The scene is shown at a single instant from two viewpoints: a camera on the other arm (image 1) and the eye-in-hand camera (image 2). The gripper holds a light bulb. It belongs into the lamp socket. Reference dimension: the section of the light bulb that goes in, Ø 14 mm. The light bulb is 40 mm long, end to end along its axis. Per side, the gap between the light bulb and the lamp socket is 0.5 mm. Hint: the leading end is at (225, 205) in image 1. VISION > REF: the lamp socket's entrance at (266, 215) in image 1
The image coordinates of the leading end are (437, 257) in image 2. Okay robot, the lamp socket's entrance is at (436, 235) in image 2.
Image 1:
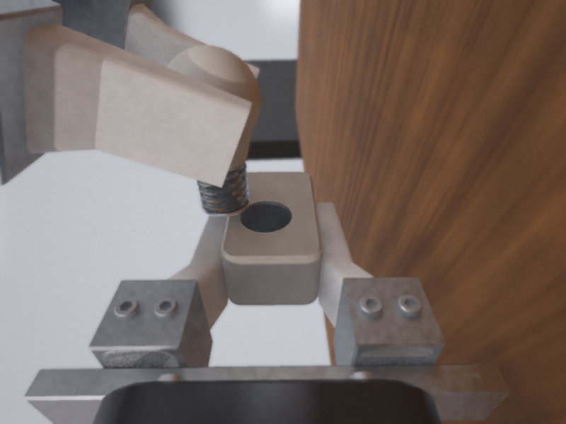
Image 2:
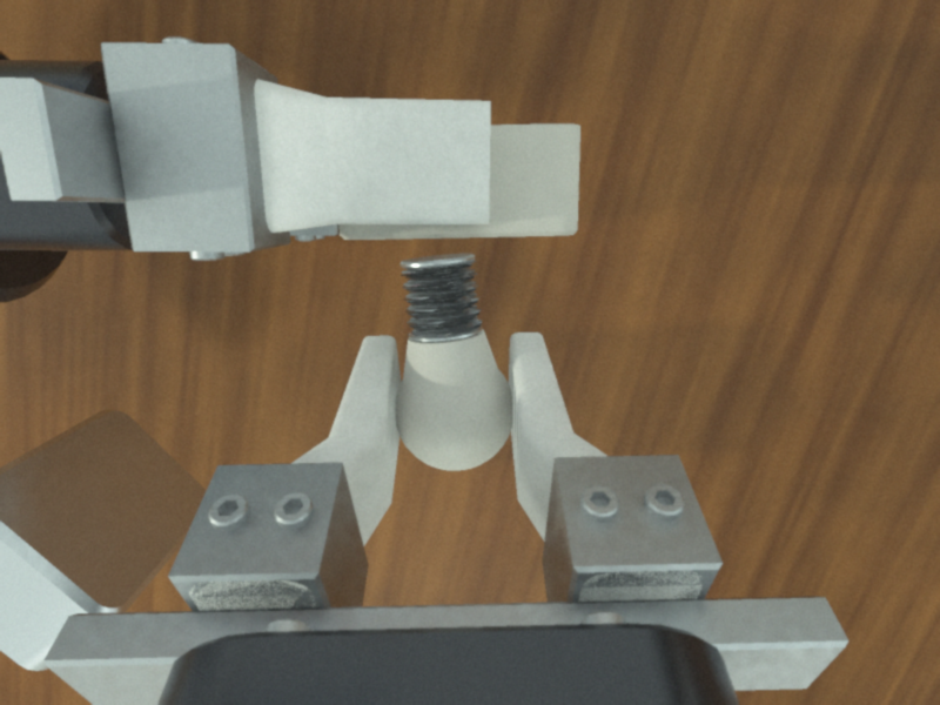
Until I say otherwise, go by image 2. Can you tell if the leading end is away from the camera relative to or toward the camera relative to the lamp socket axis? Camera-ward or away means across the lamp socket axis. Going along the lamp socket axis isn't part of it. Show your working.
Image 2: leading end at (437, 257), lamp socket at (436, 235)
Image 1: leading end at (225, 205), lamp socket at (266, 215)
Let g be the gap along the axis, d the offset away from image 2's camera, and s the offset to the right in image 2
s ≈ 0.1 mm
In image 2 it looks 3.8 mm out along the axis: 1.0 g - 0.04 d = 3.8
In image 1 it looks -11.2 mm across the axis (right is positive): 0.99 d + 0.13 s = -11.2
Solving: g = 3.3 mm, d = -11.3 mm
Final answer: Toward

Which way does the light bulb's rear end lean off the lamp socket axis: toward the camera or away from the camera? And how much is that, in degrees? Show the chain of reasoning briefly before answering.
Leading end at (437, 257)
30 mm back along its center line: (455, 415)
If it were straight, that would be at (443, 415)
The difference has a component of 0.8 px toward the camera
At about 1.91 px/mm, that's 0.8 / 1.91 = 0.4 mm
Its rear end leans asin(0.4 / 30) = 1° that way, so its leading end points away from the camera
Final answer: Toward, 1 degree

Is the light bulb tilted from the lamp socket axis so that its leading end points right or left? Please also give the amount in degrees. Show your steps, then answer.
Leading end at (437, 257)
30 mm back along its center line: (455, 415)
If it were straight, that would be at (443, 415)
The difference has a component of 11.9 px right
At about 5.22 px/mm, that's 11.9 / 5.22 = 2.3 mm
Its rear end leans asin(2.3 / 30) = 4° that way, so its leading end points left
Final answer: Left, 4 degrees
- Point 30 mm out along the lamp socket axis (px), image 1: (260, 112)
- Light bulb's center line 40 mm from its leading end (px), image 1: (204, 46)
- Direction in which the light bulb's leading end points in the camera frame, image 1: [0.02, 0.84, 0.54]
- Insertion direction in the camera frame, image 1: [0.01, 0.80, 0.60]
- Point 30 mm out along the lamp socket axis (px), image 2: (441, 381)
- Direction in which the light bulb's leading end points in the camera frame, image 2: [-0.10, -0.96, -0.25]
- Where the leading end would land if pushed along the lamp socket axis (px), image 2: (436, 238)
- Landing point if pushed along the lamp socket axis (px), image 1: (227, 214)
